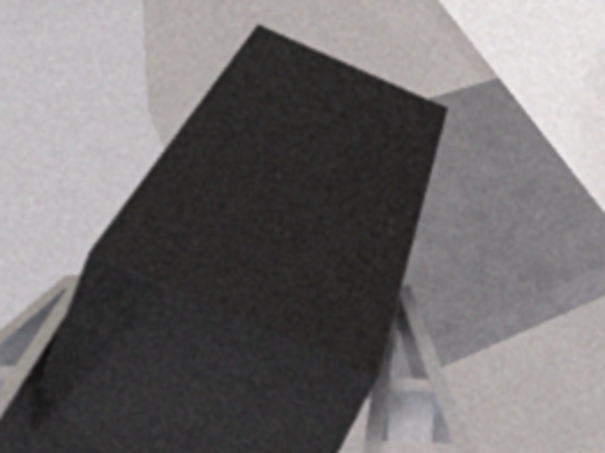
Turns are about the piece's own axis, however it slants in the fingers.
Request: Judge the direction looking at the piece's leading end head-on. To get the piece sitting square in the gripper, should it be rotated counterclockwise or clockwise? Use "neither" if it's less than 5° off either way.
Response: Clockwise

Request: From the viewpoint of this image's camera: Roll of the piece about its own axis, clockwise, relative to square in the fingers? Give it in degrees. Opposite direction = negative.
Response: 21

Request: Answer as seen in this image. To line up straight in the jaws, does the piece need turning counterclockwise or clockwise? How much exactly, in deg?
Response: 21° counterclockwise

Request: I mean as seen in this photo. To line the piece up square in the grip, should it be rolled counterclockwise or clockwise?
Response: Counterclockwise
